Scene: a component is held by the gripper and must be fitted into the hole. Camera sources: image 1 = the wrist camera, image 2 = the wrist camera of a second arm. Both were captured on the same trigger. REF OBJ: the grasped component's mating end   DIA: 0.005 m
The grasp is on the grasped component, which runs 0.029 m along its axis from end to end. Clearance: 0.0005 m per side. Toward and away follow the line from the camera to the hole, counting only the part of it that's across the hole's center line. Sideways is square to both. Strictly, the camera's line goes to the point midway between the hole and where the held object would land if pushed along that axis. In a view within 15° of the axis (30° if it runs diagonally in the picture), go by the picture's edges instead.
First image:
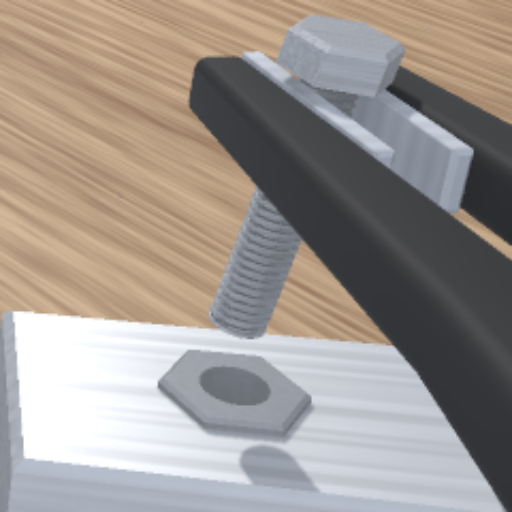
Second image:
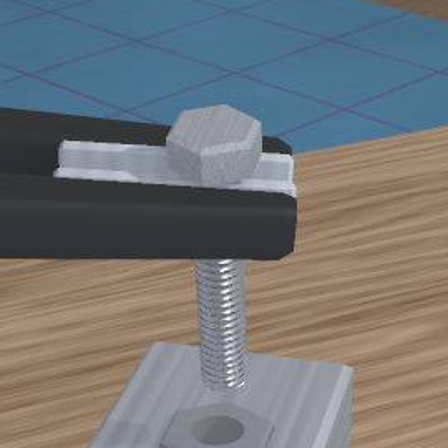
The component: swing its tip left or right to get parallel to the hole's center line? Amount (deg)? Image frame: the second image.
Left, 1 degree
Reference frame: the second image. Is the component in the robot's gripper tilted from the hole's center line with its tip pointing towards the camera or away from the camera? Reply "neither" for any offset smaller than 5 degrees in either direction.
Away
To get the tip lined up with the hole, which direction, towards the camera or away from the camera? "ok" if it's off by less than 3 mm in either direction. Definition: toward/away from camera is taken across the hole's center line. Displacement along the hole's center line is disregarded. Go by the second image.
ok
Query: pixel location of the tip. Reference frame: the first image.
[235, 324]
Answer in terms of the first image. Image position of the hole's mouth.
[234, 385]
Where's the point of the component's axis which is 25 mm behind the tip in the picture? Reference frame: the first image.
[329, 81]
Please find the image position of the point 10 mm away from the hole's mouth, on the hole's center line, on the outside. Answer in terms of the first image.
[251, 295]
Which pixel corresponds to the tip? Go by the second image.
[224, 377]
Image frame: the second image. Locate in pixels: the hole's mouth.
[217, 430]
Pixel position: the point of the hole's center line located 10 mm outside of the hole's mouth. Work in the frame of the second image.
[215, 349]
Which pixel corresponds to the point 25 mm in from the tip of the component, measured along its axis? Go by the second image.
[215, 169]
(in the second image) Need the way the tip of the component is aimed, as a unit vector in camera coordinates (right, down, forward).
[0.01, 0.69, 0.72]
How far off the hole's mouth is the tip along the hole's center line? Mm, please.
6.3 mm
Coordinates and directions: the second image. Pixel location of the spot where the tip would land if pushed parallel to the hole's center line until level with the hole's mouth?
[225, 427]
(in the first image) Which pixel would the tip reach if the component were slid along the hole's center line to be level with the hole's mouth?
[225, 379]
